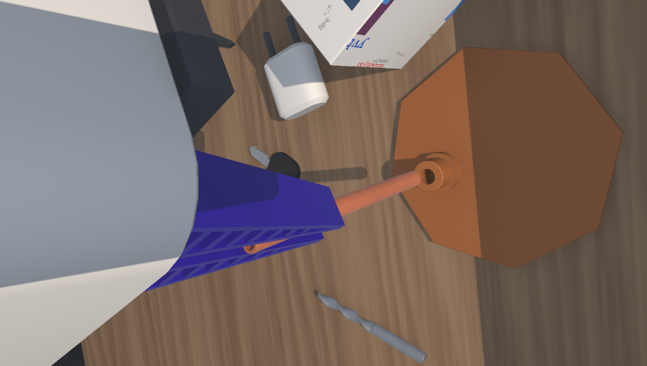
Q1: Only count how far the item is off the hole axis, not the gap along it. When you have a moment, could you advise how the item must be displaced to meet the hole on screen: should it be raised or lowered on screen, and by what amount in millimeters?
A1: Lowered, 1 mm
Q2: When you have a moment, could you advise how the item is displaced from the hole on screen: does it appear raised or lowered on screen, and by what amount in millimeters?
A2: Raised, 1 mm
